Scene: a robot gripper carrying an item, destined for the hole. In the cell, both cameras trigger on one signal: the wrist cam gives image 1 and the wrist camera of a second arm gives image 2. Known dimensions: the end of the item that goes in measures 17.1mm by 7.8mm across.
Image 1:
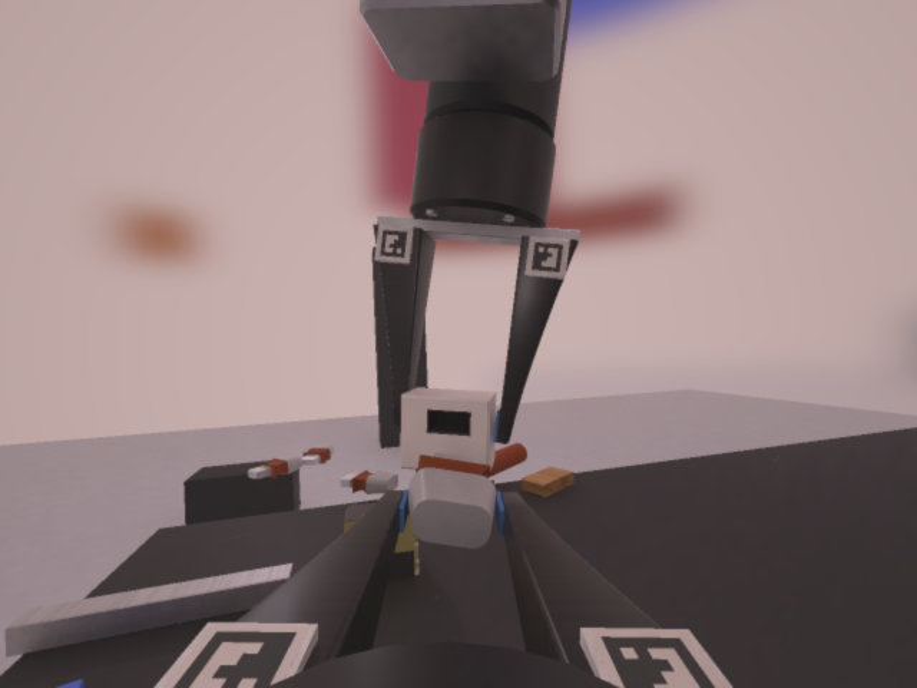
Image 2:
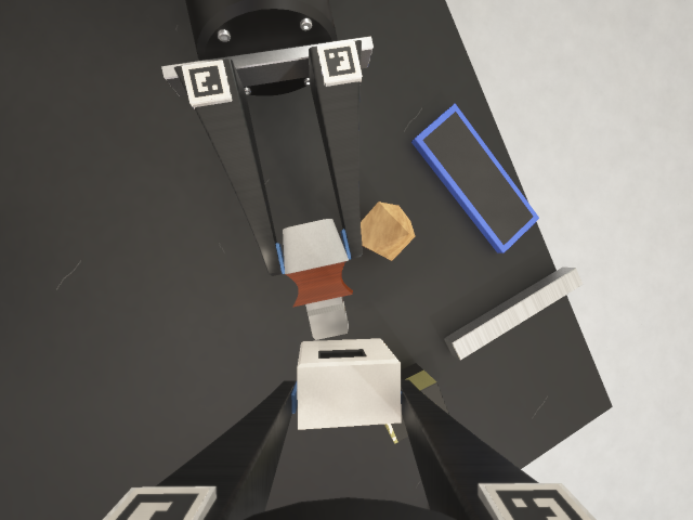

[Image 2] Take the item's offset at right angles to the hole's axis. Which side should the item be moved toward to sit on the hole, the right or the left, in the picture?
right

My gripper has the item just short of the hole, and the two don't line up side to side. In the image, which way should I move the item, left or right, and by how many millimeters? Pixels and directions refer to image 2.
Right, 4.3 mm

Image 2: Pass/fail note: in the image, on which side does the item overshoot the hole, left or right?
Left

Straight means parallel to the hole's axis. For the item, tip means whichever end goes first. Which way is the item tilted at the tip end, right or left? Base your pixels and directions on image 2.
Right

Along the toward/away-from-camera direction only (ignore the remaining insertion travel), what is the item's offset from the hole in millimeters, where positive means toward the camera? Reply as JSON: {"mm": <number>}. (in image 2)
{"mm": -16.1}

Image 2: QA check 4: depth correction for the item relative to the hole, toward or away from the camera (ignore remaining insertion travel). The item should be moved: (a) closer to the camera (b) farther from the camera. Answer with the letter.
a
